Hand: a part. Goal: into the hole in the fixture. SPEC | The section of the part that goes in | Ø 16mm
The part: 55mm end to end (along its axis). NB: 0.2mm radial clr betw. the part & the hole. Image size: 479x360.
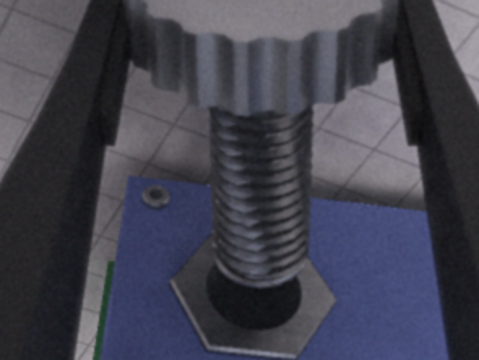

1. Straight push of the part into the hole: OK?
Not yet. Tilt the part's tail end 10° to the right and 5° toward the viewer, pivoting on its tip. Move the part 1 mm toward the viewer. Then slide it straight in.
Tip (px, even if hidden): (261, 254)
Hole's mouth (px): (254, 288)
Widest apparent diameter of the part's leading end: 88 px
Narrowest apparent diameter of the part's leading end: 63 px
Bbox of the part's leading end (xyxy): [217, 224, 305, 287]
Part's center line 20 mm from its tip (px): (261, 160)
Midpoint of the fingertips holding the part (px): (261, 6)
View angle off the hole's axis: 38°
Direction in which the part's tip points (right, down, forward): [0.00, 0.85, 0.52]
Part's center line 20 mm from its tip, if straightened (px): (281, 171)
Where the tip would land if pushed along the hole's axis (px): (254, 283)
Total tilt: 11°
